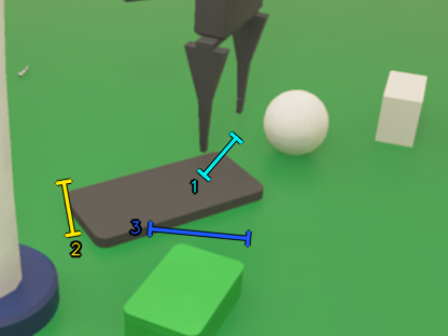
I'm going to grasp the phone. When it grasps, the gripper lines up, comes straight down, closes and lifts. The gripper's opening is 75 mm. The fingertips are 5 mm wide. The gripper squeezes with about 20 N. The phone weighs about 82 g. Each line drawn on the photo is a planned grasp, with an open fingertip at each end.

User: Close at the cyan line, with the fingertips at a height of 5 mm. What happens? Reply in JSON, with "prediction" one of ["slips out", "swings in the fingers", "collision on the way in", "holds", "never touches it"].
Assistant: {"prediction": "collision on the way in"}
